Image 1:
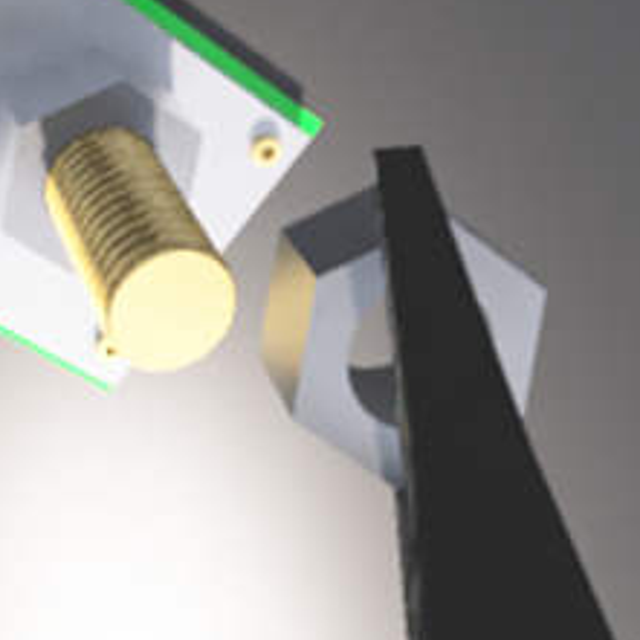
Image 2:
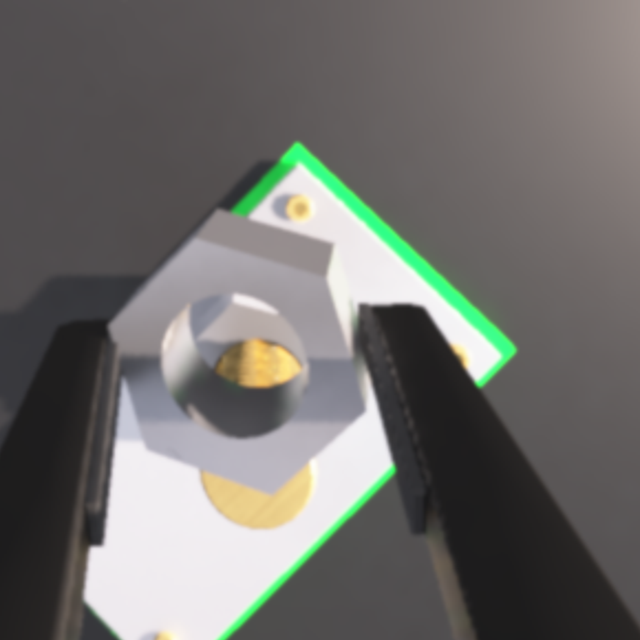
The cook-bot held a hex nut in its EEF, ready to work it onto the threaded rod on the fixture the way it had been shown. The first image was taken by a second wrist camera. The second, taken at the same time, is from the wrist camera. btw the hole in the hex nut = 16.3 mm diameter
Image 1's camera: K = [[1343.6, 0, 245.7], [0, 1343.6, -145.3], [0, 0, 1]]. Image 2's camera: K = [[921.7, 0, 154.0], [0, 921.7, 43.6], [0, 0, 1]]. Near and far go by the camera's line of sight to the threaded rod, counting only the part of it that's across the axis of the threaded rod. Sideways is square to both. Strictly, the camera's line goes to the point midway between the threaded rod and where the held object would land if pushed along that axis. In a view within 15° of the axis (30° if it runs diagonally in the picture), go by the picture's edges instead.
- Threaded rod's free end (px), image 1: (173, 310)
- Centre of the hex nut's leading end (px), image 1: (376, 298)
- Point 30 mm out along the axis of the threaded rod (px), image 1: (268, 487)
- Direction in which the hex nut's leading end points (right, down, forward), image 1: [-0.25, -0.11, 0.96]
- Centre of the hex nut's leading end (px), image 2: (252, 322)
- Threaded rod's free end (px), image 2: (257, 472)
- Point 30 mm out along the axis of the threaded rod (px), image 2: (254, 606)
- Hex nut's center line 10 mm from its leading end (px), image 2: (238, 354)
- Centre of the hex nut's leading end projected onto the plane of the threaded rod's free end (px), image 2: (252, 306)
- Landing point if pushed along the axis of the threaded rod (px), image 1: (349, 264)
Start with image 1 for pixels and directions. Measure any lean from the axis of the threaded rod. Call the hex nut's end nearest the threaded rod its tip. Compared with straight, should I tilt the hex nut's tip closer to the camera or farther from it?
Closer to the camera.
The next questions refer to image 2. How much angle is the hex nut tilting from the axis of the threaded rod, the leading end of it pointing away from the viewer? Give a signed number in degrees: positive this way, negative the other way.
-5
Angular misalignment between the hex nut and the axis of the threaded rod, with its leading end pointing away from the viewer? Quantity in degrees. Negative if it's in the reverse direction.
-5
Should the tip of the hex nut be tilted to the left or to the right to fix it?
The tip should be tilted to the left.
